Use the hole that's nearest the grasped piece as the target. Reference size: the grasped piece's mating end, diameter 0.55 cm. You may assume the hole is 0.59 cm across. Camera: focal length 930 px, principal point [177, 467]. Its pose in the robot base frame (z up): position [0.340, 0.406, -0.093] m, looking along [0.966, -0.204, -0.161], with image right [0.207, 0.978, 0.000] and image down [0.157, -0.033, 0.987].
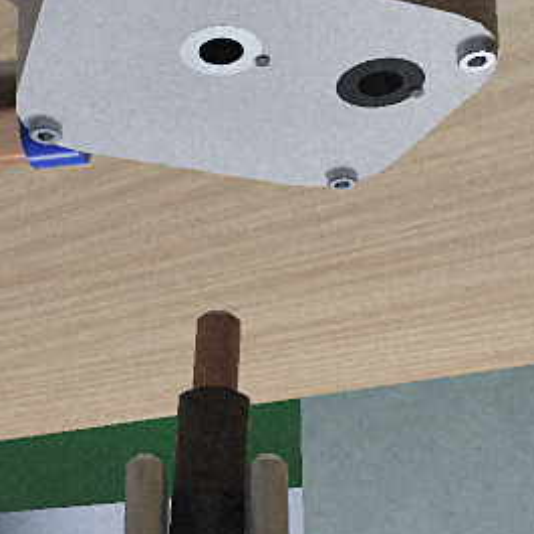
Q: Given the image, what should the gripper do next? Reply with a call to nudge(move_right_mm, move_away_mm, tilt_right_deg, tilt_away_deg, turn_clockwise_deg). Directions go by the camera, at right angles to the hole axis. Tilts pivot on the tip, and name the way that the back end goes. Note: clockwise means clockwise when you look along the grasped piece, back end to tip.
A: nudge(0.5, -1.2, 3, 7, 0)
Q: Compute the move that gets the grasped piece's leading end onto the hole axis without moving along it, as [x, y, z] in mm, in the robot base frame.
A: [-1.1, 0.7, 0.0]
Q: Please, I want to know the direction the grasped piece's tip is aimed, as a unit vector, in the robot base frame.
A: [0.12, 0.04, -0.99]
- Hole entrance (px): [221, 51]
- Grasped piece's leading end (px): [219, 316]
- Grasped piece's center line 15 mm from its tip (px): [212, 431]
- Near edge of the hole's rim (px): [221, 37]
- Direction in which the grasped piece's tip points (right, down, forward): [0.06, -0.96, 0.27]
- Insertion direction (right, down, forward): [0.00, -0.99, 0.16]
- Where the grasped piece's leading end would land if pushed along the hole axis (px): [217, 57]
